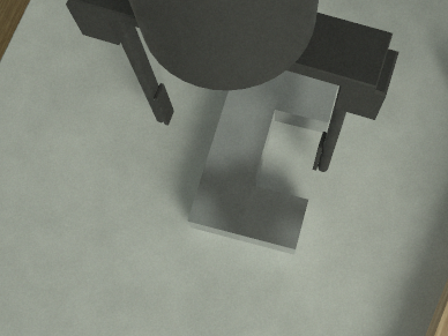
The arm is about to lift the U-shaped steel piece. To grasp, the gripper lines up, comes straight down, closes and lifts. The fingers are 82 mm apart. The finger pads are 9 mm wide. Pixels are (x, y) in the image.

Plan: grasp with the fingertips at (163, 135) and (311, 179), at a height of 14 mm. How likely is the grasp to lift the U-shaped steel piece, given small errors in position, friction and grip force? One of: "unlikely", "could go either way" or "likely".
could go either way
